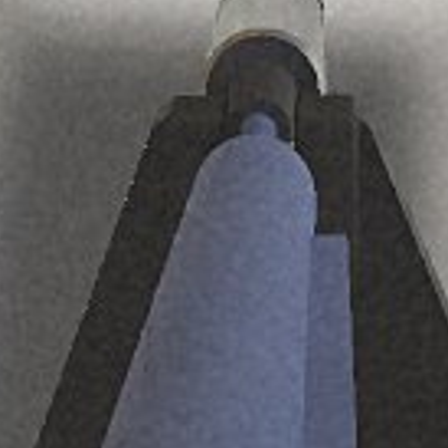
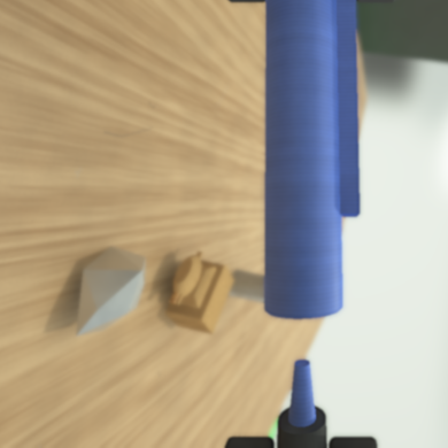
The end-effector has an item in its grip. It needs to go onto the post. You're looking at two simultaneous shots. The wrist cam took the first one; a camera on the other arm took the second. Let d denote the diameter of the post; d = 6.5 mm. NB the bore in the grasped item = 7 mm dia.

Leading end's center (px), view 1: (254, 197)
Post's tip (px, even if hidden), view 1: (255, 162)
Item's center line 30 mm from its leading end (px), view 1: (215, 405)
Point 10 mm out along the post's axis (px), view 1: (249, 219)
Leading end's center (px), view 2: (304, 309)
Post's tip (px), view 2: (302, 362)
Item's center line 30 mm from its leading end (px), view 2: (302, 67)
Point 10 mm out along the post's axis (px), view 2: (302, 278)
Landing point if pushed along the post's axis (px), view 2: (304, 362)
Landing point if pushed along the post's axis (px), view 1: (257, 162)
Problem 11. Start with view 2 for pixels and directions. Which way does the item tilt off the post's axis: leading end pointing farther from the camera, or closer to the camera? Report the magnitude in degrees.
Closer, 6 deg
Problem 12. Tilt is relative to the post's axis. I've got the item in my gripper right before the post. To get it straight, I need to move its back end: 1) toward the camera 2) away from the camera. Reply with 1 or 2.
1
